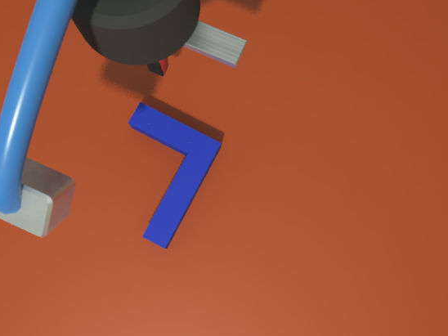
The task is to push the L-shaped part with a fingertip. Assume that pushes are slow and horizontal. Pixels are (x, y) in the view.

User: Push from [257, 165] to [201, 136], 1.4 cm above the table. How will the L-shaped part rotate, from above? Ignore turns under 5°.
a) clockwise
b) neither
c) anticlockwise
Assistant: c
